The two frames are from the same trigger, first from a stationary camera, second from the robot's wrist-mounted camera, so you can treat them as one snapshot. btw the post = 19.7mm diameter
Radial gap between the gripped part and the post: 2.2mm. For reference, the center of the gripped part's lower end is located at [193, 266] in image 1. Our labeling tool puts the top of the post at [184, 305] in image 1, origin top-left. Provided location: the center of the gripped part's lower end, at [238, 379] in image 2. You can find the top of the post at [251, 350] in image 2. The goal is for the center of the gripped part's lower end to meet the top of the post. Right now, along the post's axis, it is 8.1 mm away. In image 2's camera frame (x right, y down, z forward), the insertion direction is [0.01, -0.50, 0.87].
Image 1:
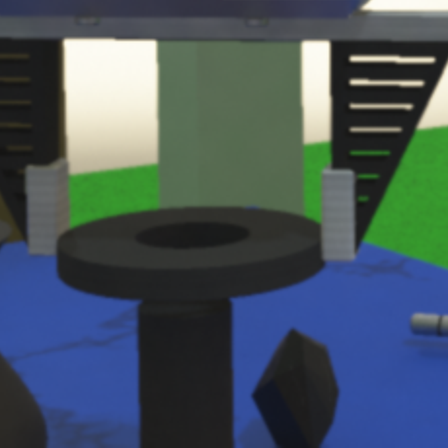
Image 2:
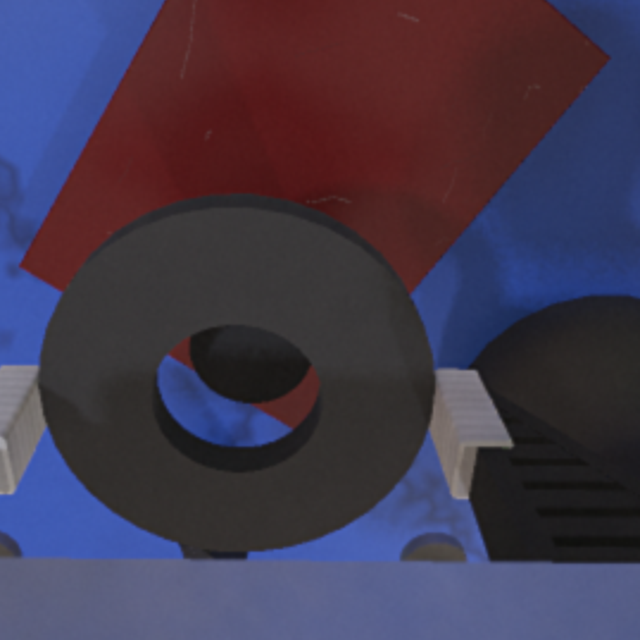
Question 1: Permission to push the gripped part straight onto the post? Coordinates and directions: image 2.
Not yet. Move the gripped part 1.6 mm to the right. Then slide it straight on.
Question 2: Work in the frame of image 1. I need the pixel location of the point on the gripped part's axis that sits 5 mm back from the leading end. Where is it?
[192, 242]
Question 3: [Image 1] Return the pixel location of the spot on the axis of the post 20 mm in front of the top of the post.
[183, 210]
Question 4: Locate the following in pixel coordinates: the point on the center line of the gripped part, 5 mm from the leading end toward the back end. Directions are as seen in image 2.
[237, 397]
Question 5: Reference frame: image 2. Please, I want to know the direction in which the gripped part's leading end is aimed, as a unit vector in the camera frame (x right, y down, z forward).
[0.01, -0.50, 0.87]
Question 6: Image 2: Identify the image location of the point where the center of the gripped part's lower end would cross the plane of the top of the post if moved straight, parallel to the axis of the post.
[240, 354]
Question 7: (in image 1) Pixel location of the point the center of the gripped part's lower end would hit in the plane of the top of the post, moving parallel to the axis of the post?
[193, 304]
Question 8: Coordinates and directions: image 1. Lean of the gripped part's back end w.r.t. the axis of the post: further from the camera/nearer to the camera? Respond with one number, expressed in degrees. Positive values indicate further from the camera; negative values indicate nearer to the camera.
0
